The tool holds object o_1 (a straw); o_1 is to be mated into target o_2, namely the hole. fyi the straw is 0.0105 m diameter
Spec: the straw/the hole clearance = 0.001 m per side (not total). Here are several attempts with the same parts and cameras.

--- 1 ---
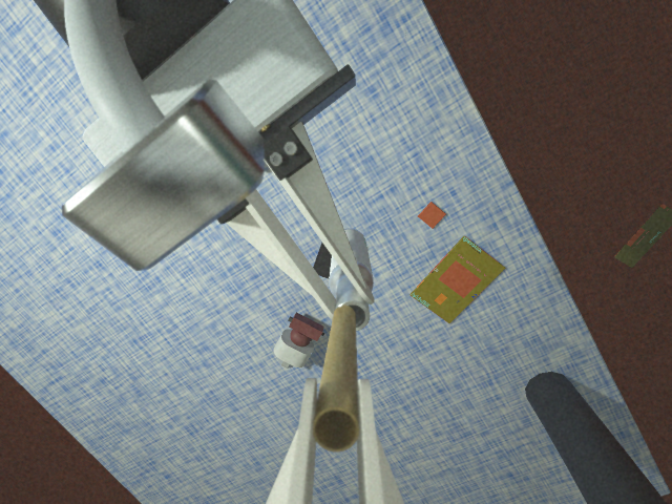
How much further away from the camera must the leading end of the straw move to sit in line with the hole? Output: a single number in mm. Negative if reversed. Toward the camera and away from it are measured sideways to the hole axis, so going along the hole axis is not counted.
1

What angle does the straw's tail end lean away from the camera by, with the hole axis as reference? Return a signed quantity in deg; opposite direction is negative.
-12

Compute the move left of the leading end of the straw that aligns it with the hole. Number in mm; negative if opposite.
-4
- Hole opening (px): (352, 316)

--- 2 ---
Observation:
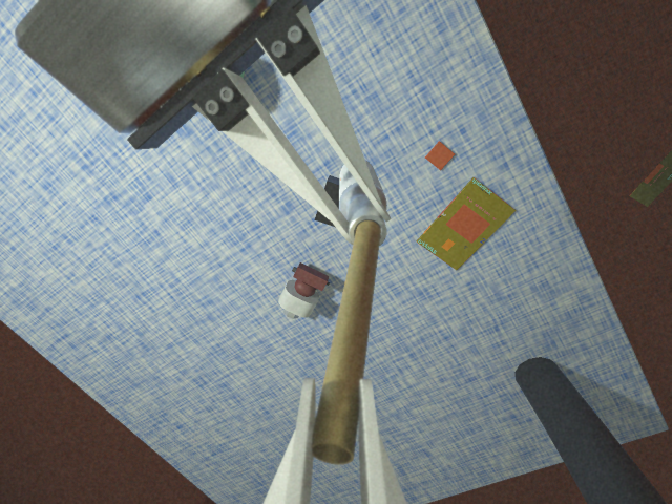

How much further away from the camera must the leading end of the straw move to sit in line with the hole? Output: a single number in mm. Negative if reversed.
2

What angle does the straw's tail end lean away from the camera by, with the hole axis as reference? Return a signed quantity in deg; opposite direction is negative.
12

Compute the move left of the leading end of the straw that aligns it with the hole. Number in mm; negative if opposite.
0
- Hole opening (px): (367, 233)

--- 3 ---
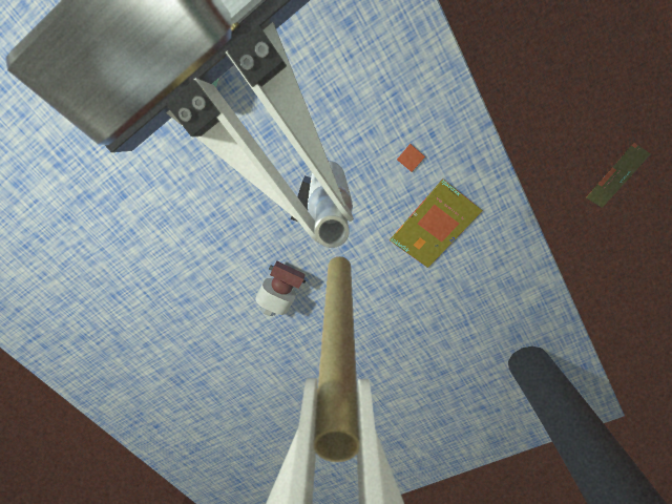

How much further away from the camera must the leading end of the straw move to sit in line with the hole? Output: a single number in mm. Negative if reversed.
-12

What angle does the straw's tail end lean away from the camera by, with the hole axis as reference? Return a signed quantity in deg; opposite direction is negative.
0

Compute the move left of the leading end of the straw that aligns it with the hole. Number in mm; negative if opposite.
2
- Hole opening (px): (331, 232)

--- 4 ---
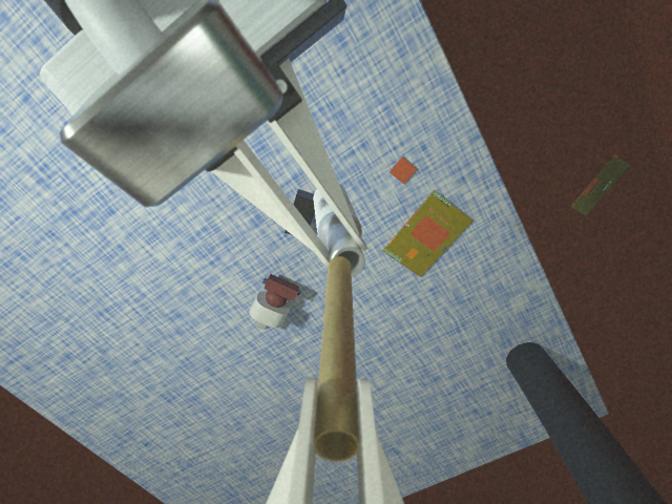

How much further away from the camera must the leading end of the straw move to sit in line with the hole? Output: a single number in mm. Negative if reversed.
3

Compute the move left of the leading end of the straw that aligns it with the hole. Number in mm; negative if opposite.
-4
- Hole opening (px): (348, 262)

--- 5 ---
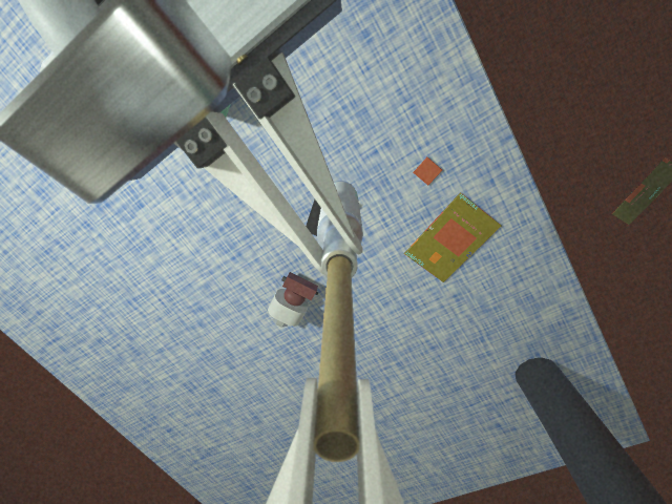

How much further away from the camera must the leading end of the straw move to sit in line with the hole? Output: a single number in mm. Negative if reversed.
0

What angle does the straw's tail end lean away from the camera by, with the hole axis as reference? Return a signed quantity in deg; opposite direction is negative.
0

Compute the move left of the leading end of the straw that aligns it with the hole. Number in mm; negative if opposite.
0
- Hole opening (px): (339, 266)

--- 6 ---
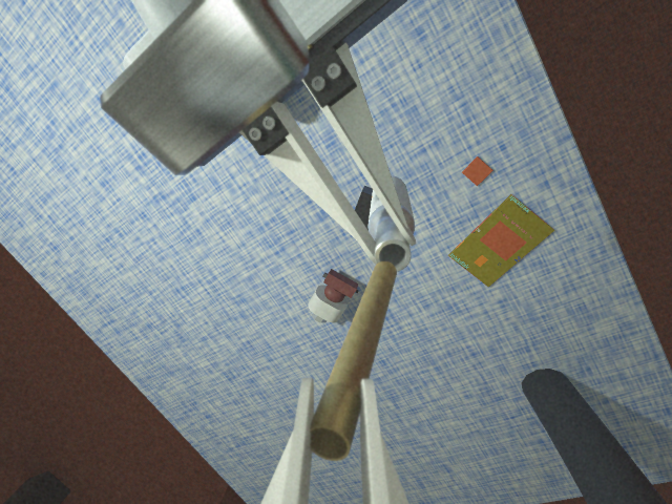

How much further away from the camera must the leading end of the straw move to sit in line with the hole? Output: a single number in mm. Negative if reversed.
-5

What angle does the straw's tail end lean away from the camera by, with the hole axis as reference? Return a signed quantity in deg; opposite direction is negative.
-1

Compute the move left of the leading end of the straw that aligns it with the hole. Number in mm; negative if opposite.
-3
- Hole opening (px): (392, 256)

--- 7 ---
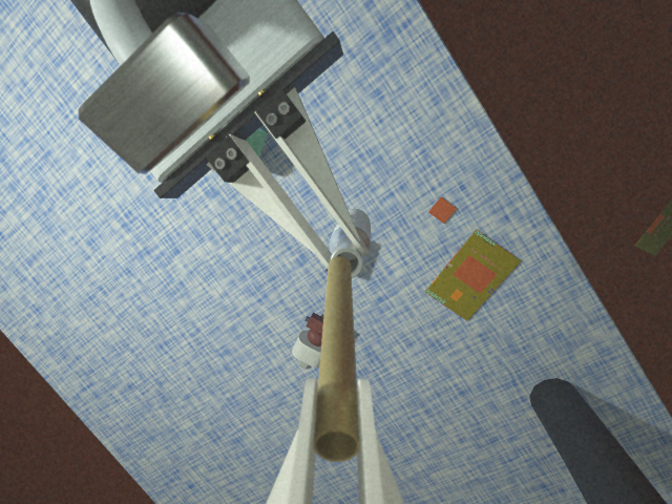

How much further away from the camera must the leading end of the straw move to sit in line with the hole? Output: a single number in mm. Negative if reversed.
3

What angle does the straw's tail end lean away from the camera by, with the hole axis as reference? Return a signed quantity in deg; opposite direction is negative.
9

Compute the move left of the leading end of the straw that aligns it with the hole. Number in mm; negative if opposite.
-3
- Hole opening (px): (346, 263)
